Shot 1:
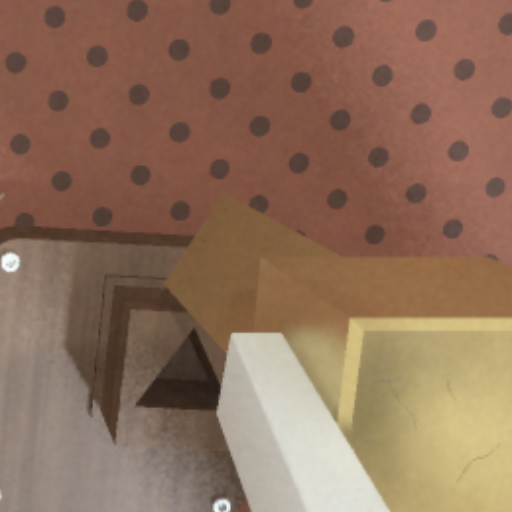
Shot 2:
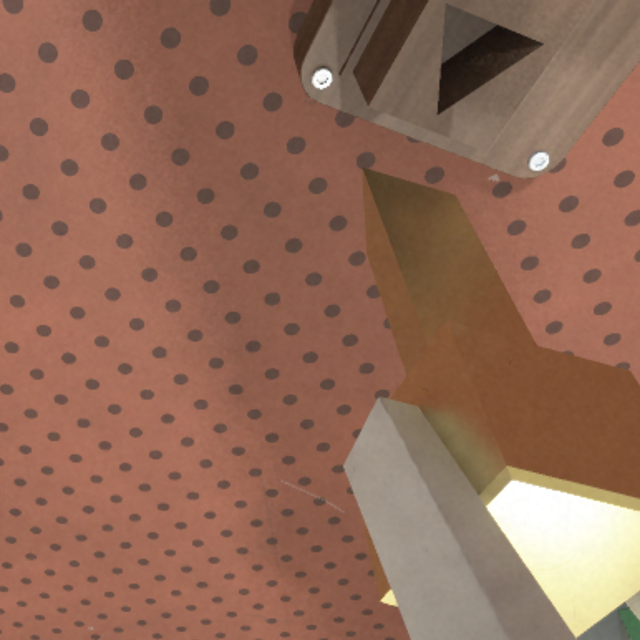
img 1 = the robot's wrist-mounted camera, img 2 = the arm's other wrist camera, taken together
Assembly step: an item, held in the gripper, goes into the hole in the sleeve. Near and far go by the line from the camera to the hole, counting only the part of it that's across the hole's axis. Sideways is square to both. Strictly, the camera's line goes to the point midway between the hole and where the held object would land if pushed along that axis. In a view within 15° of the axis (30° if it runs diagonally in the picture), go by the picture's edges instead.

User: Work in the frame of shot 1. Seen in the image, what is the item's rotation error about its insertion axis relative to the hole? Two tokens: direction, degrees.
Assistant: anticlockwise 3

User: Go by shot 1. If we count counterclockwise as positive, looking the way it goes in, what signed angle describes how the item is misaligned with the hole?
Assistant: 3°

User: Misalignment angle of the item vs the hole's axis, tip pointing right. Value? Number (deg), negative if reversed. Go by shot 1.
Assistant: 0

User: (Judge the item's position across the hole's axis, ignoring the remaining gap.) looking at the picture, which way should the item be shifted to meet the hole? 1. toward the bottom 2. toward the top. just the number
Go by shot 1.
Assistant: 1

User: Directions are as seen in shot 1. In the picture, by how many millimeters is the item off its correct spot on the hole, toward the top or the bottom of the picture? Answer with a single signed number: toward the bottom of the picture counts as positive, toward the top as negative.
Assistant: -30 mm

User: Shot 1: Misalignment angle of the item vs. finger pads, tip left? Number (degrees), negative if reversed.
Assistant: 0

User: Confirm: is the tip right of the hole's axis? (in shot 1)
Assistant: Yes

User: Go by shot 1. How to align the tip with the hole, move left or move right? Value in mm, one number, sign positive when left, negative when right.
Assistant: 2

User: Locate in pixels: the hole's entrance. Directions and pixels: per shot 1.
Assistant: (186, 382)

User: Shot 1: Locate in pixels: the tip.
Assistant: (217, 252)

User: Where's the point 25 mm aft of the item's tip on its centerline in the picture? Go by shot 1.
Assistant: (258, 285)

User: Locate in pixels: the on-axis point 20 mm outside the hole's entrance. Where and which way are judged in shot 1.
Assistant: (213, 419)

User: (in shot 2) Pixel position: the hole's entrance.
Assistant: (475, 56)

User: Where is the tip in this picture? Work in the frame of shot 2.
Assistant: (393, 204)

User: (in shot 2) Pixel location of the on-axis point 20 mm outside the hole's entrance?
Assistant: (507, 96)

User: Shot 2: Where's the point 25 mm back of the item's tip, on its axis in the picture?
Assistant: (420, 269)

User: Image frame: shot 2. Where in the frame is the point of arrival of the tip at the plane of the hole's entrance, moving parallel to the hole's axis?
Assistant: (387, 189)

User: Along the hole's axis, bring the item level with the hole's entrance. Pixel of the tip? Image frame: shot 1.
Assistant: (208, 245)

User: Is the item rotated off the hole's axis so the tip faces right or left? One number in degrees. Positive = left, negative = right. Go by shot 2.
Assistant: 0
